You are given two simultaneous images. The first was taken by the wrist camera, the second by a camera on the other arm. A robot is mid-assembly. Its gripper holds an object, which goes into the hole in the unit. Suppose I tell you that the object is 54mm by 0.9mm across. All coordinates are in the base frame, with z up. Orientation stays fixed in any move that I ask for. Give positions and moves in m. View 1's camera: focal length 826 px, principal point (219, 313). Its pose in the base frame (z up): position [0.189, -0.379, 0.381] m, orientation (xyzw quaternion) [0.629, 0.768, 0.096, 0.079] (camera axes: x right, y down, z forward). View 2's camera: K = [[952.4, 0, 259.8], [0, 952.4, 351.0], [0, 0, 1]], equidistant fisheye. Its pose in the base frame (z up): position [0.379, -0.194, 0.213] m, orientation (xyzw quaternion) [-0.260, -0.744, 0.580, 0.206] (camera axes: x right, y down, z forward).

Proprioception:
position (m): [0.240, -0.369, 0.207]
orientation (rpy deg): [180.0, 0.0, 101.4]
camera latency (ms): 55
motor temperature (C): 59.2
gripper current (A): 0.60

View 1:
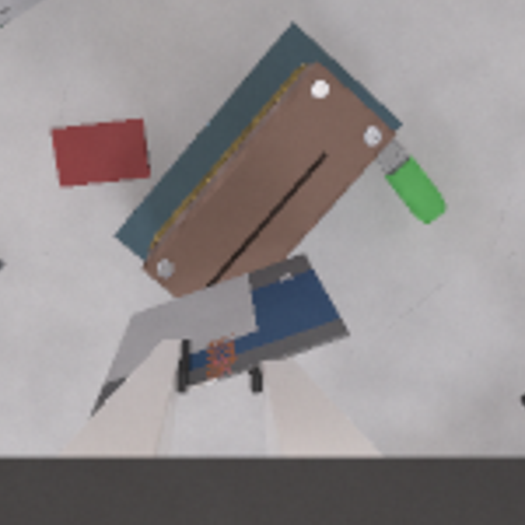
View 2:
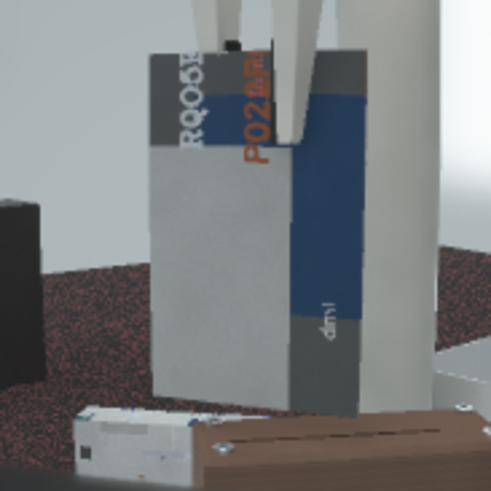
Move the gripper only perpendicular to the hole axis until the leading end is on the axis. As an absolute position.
[0.221, -0.359, 0.207]

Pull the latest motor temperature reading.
59.2 C

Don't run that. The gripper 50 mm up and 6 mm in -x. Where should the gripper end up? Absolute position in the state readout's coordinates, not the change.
[0.234, -0.369, 0.257]
